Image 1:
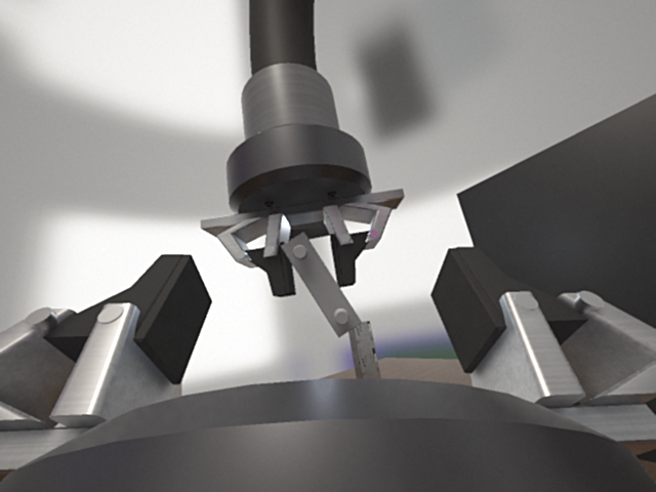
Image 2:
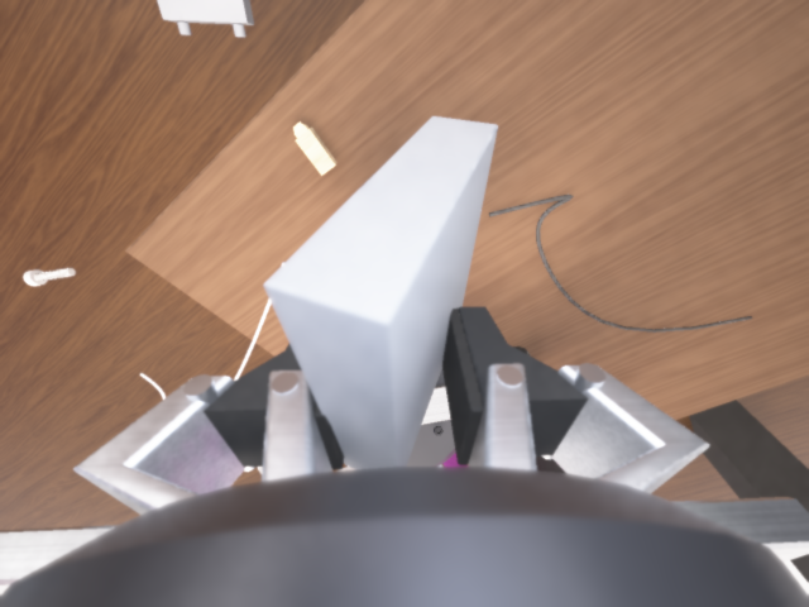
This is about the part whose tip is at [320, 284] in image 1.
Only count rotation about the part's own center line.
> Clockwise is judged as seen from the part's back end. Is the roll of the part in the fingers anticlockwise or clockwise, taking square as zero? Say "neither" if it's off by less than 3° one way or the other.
clockwise
